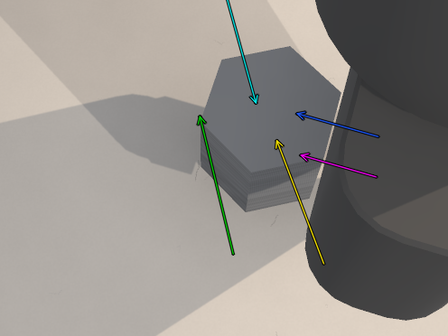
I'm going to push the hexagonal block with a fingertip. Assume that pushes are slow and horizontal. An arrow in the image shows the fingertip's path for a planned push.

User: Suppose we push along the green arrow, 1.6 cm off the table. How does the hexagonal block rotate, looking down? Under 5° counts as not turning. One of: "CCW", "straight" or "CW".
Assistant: CW
